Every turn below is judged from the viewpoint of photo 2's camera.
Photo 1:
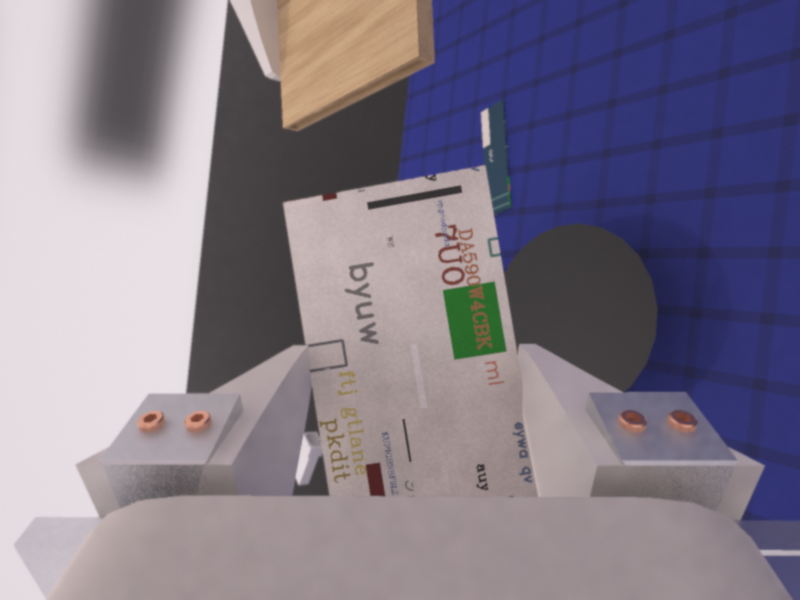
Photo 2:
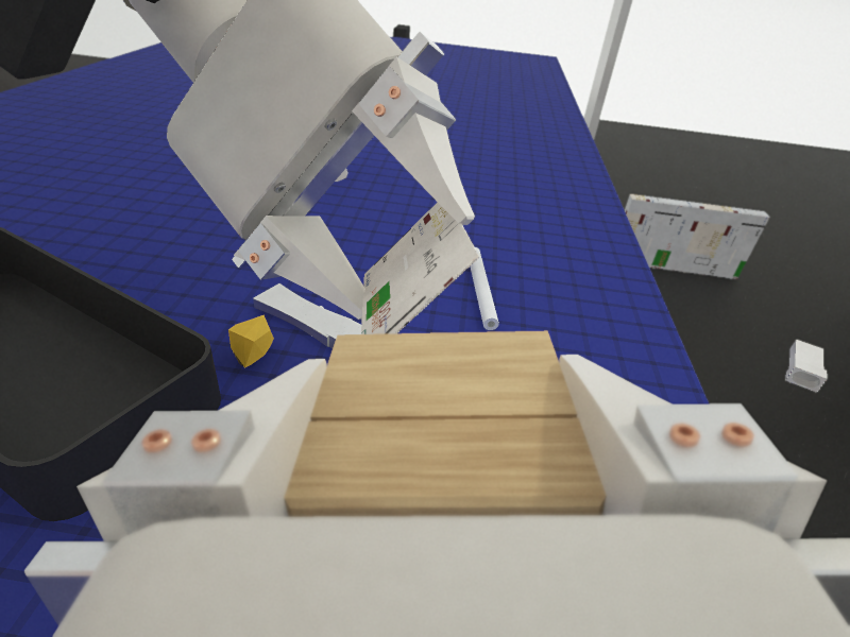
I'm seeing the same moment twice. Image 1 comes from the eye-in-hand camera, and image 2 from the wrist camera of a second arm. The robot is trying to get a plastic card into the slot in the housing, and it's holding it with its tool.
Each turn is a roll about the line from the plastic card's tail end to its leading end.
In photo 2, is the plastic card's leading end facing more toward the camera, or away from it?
toward
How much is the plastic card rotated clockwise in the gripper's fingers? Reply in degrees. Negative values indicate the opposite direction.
+3
